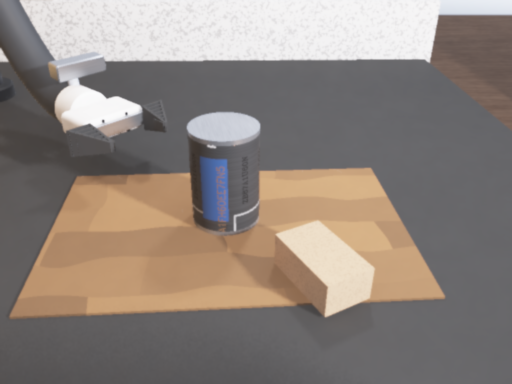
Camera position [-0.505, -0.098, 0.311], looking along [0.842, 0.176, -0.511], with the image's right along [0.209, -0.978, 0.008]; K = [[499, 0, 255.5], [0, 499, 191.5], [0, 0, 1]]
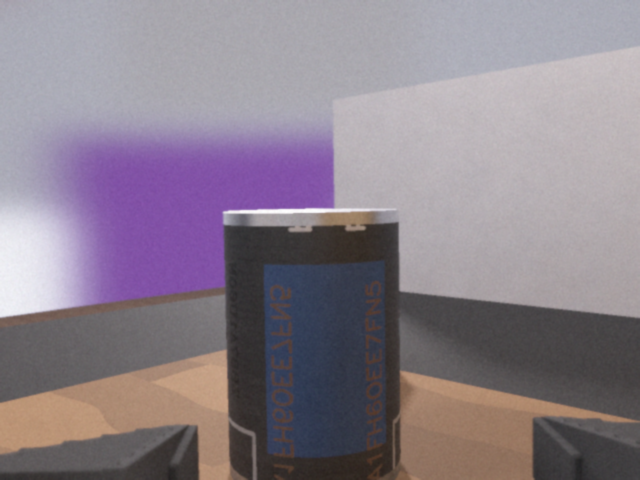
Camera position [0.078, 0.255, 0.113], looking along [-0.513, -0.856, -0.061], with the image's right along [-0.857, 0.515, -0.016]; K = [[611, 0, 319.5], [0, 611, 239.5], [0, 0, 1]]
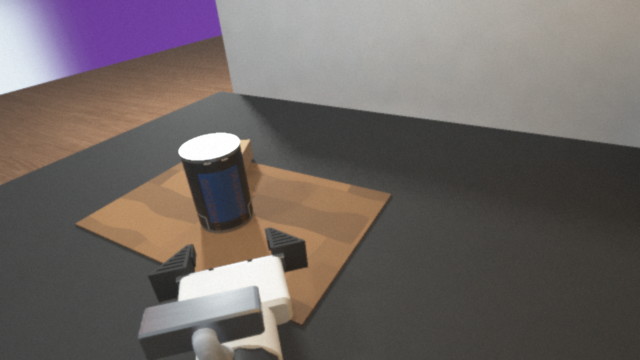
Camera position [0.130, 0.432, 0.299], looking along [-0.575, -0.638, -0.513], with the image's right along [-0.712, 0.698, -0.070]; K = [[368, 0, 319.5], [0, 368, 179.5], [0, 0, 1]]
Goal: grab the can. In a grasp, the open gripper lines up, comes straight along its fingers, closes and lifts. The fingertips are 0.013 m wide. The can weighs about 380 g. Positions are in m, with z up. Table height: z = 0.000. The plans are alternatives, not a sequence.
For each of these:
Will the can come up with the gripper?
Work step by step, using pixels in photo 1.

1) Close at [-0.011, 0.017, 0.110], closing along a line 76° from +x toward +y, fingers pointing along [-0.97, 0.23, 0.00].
Open fingertips: [217, 106] and [276, 117]
Their height above the table: 0.110 m
Way in: clear.
Between the pads: nothing. They close 0.007 m short of it.
Answer: No.

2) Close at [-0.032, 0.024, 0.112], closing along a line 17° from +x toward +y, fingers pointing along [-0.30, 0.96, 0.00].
Open fingertips: [232, 104] and [236, 130]
Their height above the table: 0.112 m
Way in: a finger hits the can at [256, 135].
Answer: No.
